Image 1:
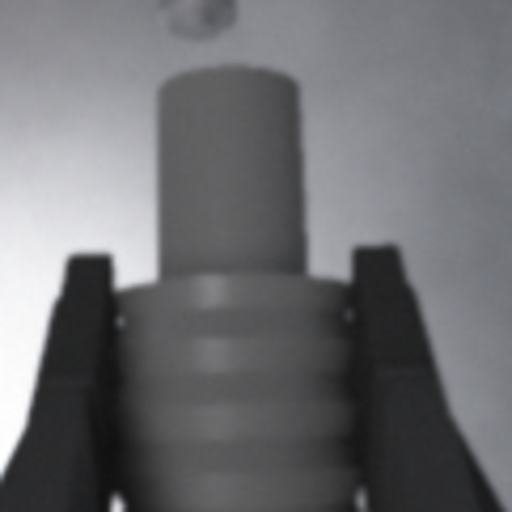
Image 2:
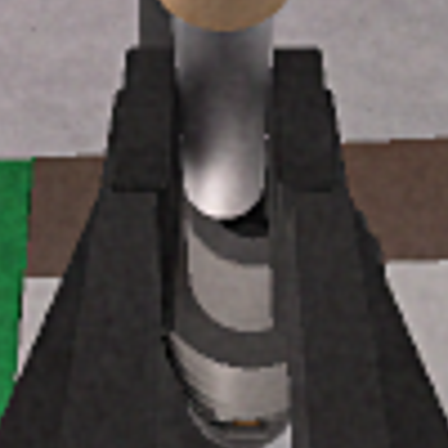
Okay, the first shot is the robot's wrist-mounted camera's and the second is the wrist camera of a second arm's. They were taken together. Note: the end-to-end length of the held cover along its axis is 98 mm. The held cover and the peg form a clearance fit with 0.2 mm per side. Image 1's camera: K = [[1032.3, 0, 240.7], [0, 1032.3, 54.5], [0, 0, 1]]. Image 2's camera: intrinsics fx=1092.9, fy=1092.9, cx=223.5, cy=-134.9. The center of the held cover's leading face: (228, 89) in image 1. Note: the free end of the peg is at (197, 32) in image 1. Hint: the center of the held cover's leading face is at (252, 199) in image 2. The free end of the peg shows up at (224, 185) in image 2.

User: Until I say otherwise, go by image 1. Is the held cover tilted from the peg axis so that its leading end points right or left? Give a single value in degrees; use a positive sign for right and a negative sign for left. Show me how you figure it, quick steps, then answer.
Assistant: Leading end at (228, 89)
30 mm back along its center line: (235, 347)
If it were straight, that would be at (235, 347)
The difference has a component of 0.0 px right
At about 9.08 px/mm, that's 0.0 / 9.08 = 0.0 mm
Its rear end leans asin(0.0 / 30) = 0° that way
=> 0
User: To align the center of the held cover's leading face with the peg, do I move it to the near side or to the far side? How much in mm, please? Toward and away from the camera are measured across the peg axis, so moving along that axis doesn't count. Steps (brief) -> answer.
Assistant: Image 1: leading end at (228, 89), peg at (197, 32)
Image 2: leading end at (252, 199), peg at (224, 185)
Let g be the gap along the axis, d the offset away from image 1's camera, and s the offset to the right in image 1
s ≈ 3.6 mm
In image 1 it looks 6.9 mm out along the axis: 0.93 g + 0.37 d - 0.01 s = 6.9
In image 2 it looks 1.7 mm out along the axis: 0.41 g - 0.91 d - 0.01 s = 1.7
Solving: g = 7.0 mm, d = 1.2 mm
=> 1.2 mm to the near side
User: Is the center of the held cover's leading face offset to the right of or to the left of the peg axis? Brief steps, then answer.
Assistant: Leading end at (228, 89), peg at (197, 32)
Gap along the axis ≈ 6.9 mm
Pushed straight on, it lands at (227, 35)
Its miss has a component of 29.8 px right
Scale that way ≈ 8.2 px/mm
Offset = 29.8 / 8.2 = 3.6 mm
=> right
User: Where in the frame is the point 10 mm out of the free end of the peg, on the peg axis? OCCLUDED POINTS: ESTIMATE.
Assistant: (198, 111)
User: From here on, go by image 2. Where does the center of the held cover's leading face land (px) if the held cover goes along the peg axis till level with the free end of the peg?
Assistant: (253, 175)
